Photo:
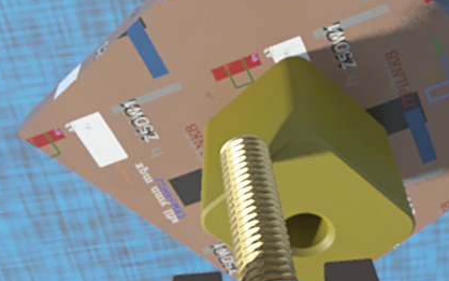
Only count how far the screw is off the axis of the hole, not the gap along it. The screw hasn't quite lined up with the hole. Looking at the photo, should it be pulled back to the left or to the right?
It should be pulled back to the right.

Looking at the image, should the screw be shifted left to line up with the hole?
No

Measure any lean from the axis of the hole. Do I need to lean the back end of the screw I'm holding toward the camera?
Yes.

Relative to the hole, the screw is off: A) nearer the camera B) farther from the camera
A

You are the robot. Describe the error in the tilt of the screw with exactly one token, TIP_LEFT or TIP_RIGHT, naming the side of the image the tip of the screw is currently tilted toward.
TIP_LEFT

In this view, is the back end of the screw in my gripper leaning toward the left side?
No
